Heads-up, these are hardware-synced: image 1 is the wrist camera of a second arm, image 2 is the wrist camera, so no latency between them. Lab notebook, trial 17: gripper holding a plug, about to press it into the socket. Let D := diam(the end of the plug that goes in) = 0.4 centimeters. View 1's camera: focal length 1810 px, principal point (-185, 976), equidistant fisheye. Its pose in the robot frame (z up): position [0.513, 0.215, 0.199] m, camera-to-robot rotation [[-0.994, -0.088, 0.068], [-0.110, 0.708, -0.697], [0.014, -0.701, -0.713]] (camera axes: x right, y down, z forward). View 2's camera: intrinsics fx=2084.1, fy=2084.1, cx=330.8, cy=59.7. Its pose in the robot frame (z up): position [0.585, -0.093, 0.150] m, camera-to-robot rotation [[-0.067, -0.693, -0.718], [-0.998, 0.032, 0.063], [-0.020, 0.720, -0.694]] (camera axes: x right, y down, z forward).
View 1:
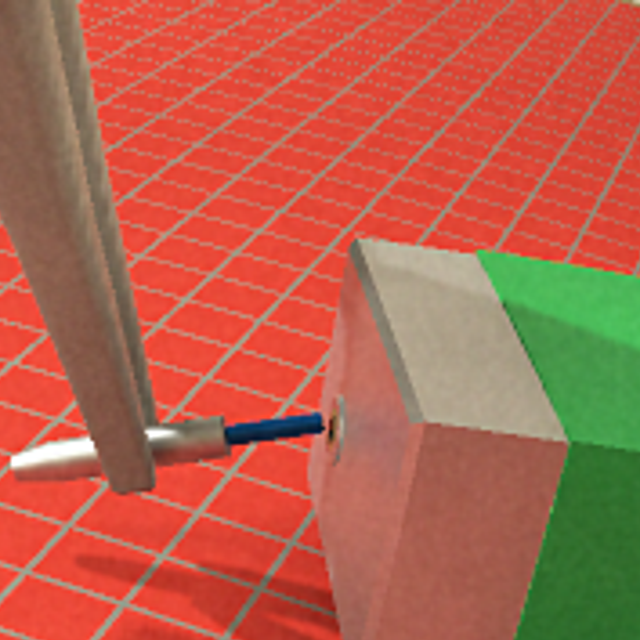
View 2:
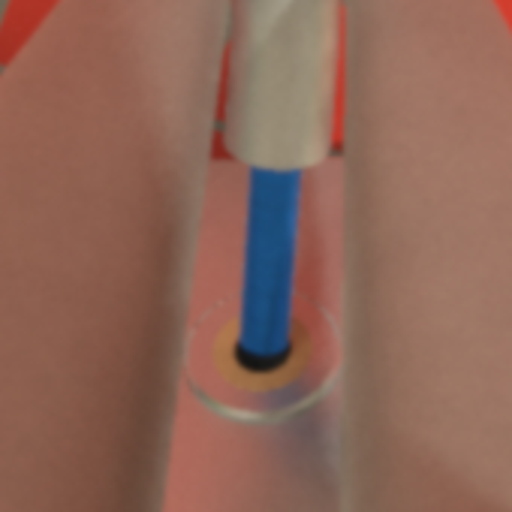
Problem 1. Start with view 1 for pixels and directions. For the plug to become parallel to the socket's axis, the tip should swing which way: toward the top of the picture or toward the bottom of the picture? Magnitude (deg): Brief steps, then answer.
Tip at (323, 422)
50 mm back along its center line: (58, 461)
If it were straight, that would be at (46, 393)
The difference has a component of 68.0 px toward the bottom of the picture
At about 5.42 px/mm, that's 68.0 / 5.42 = 12.5 mm
Its back end leans asin(12.5 / 50) = 14° that way, so its tip points toward the top of the picture
Answer: 14° down

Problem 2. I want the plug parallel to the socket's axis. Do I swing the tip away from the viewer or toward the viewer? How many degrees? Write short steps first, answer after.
If it were straight, the plug would be seen about 79° from end-on
It's seen about 96° from end-on
Its back end leans 96 - 79 = 17° away from the viewer, so its tip points toward the viewer
Answer: 17° away

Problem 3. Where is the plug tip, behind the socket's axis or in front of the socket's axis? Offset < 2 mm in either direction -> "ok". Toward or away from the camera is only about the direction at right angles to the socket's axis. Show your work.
View 1: tip at (323, 422), socket at (332, 429)
View 2: tip at (263, 345), socket at (262, 349)
Let g be the gap along the axis, d the offset away from view 1's camera, and s the offset downward in view 1
s ≈ -1.0 mm
In view 1 it looks 1.8 mm out along the axis: 0.98 g + 0.19 d = 1.8
In view 2 it looks 0.1 mm across the axis (right is positive): 0.96 d - 0.3 s = 0.1
Solving: g = 1.9 mm, d = -0.2 mm
Answer: ok

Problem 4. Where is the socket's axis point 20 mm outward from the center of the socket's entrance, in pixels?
(223, 416)

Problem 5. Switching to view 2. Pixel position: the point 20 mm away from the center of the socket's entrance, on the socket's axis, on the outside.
(237, 186)

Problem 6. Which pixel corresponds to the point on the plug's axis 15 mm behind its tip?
(275, 178)

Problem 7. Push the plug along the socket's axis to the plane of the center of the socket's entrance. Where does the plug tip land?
(265, 359)

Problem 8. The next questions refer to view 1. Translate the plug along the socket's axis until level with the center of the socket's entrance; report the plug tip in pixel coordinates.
(333, 423)

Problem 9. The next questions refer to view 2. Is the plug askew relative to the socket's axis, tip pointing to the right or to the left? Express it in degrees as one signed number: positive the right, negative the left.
-11
